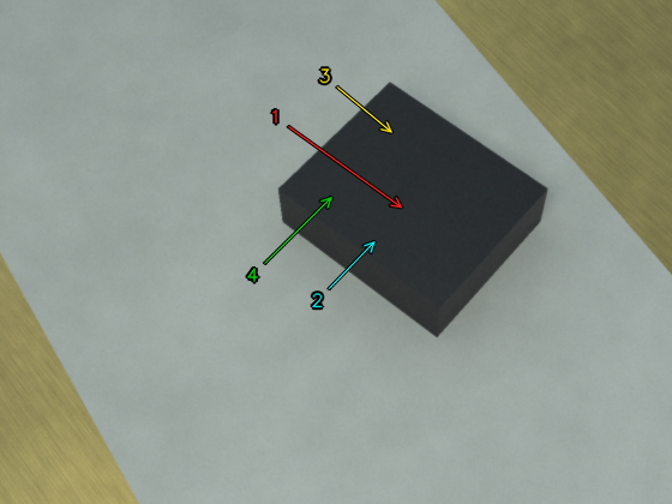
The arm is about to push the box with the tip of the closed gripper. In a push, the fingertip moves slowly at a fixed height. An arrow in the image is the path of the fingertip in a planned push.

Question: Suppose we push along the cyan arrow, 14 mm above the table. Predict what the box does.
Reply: It slides along with almost no turn.
